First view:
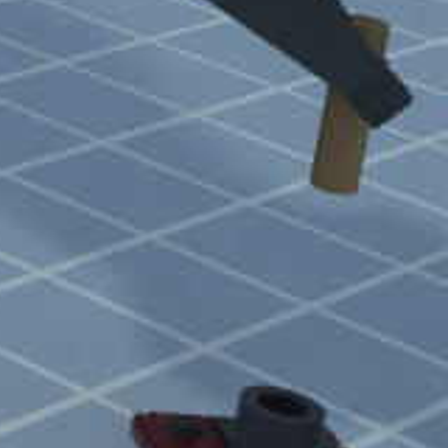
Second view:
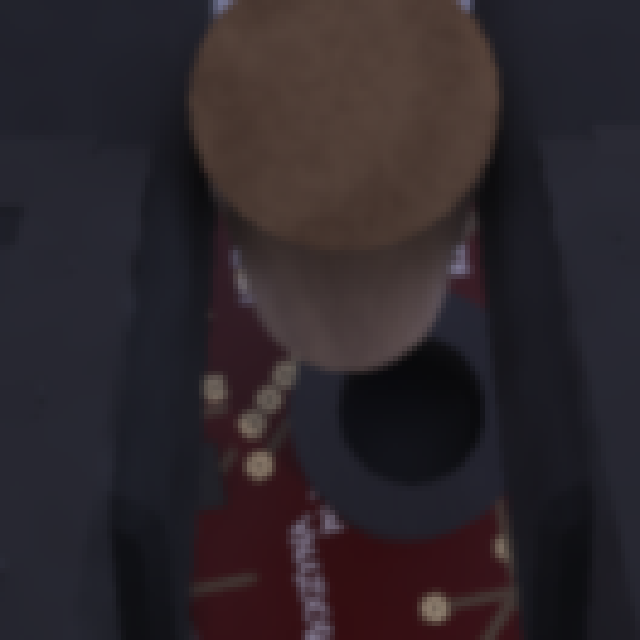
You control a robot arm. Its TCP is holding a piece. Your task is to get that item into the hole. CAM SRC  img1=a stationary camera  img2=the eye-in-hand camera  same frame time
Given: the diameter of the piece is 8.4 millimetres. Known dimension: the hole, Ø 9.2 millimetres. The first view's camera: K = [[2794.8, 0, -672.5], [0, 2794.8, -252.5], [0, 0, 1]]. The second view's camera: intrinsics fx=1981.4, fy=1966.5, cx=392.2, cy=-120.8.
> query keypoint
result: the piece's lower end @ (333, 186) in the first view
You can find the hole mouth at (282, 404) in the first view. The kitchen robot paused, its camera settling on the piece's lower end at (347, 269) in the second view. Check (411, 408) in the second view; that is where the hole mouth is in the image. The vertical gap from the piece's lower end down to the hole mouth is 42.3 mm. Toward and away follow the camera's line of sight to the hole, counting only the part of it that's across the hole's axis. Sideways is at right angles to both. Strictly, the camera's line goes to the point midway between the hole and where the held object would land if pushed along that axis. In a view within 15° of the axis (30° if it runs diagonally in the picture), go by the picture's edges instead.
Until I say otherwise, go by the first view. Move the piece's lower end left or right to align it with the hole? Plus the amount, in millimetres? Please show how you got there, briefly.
Bottom at (333, 186), hole at (282, 404)
Gap along the axis ≈ 42.3 mm
Pushed straight in, it lands at (291, 397)
Its miss has a component of 7.7 px right
Scale that way ≈ 5.78 px/mm
Offset = 7.7 / 5.78 = 1.3 mm
Answer: 1.3 mm left

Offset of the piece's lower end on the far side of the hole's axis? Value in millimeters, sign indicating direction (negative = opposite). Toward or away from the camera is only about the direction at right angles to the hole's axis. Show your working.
Bottom at (333, 186), hole at (282, 404)
Gap along the axis ≈ 42.3 mm
Pushed straight in, it lands at (291, 397)
Its miss has a component of 9.4 px farther from the camera
Scale that way ≈ 2.17 px/mm
Offset = 9.4 / 2.17 = 4.3 mm
Answer: +4.3

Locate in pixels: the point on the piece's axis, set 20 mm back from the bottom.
(353, 83)

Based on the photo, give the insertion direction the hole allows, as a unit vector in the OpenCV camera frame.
[-0.10, 0.97, 0.24]

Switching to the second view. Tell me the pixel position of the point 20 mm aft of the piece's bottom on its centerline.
(346, 179)

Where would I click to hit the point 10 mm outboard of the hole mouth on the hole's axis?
(416, 394)

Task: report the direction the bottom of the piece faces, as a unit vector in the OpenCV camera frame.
[-0.02, 0.34, 0.94]

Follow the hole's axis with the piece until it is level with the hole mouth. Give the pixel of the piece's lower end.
(349, 370)

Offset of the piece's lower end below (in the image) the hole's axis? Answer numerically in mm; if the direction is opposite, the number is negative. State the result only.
-2.3

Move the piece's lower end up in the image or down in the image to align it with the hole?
Down
